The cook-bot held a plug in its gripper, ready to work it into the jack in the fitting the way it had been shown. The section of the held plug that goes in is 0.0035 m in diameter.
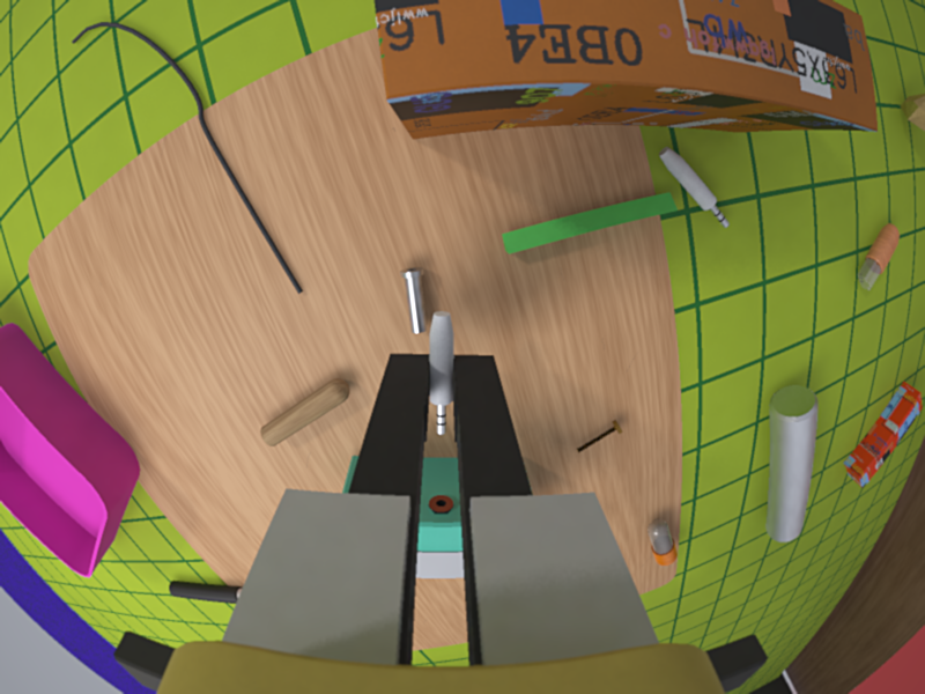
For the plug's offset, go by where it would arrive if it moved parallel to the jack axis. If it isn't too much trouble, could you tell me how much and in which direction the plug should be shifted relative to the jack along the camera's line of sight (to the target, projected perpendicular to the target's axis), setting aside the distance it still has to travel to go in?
3 mm toward the camera

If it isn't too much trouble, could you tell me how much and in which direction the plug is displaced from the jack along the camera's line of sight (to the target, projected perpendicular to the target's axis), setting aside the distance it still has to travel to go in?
3 mm away from the camera

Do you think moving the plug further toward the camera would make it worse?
No
